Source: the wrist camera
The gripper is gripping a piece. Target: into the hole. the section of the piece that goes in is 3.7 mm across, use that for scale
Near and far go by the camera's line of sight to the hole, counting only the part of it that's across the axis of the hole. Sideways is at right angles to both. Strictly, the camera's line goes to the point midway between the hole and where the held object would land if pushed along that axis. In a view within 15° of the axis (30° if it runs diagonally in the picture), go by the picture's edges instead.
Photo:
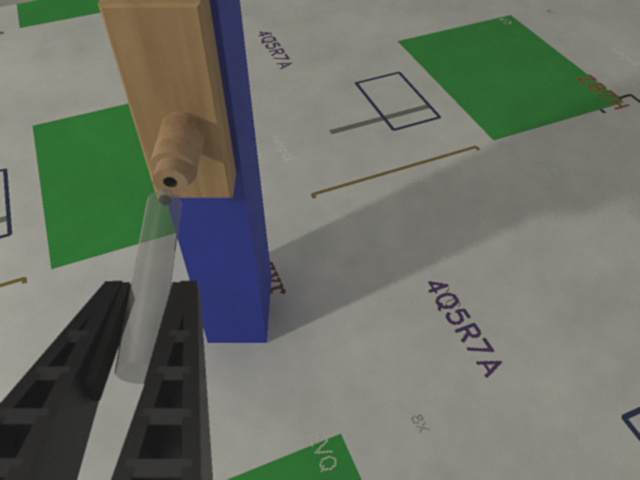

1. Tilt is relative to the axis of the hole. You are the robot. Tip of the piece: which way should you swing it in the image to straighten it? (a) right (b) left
a
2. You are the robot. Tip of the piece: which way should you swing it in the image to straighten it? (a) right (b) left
a
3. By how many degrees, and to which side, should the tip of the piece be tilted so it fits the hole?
3.5° to the right
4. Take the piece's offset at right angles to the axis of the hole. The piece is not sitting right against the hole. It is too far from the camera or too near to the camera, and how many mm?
Too near to the camera, by 4.0 mm.
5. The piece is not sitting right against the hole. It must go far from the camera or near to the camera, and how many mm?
Far from the camera, by 4.0 mm.
